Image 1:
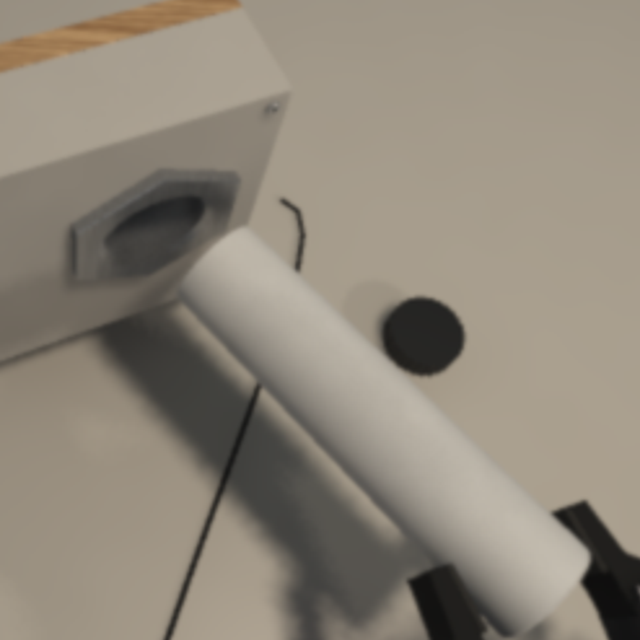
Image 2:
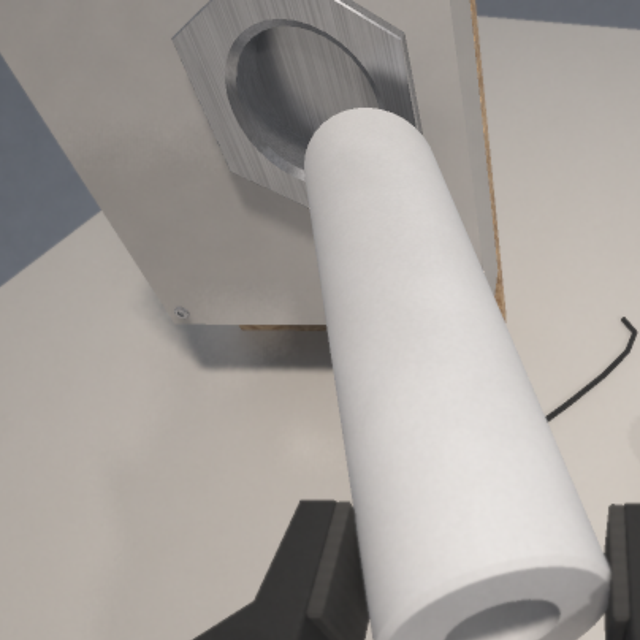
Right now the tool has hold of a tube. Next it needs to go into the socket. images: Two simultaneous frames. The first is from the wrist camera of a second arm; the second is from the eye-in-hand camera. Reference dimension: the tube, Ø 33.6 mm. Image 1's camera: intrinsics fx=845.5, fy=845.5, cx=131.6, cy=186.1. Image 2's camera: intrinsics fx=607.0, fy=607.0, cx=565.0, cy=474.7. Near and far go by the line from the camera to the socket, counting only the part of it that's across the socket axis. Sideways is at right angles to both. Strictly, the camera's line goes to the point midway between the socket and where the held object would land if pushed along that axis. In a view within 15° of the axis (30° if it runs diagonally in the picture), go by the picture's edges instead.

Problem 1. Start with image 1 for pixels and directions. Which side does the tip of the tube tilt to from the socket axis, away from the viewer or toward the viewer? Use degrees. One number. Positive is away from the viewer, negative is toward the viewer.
-6

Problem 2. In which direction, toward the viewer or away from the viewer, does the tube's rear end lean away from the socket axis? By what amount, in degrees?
6° away

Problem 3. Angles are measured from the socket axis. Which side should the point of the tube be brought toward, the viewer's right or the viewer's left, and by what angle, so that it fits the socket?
The viewer's right, 18°

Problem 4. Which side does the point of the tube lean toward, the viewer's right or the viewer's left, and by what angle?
The viewer's left, 18°

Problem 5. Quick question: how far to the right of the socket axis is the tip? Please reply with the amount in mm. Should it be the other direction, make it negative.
12.4

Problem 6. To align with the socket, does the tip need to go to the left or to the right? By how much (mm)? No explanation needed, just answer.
12.4 mm left

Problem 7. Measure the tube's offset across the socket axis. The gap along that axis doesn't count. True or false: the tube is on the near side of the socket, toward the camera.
False

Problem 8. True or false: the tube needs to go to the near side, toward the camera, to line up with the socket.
True
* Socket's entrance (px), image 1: (157,232)
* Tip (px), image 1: (214,263)
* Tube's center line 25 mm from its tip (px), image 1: (268,317)
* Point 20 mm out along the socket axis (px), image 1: (182,285)
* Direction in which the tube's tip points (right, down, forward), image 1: [-0.65, -0.66, 0.38]
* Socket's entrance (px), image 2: (308,111)
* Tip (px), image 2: (373,178)
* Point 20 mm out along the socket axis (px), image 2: (286,147)
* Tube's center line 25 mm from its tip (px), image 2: (388,227)
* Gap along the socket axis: 12.0 mm
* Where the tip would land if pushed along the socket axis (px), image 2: (382,155)
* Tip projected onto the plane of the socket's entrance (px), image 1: (199,233)
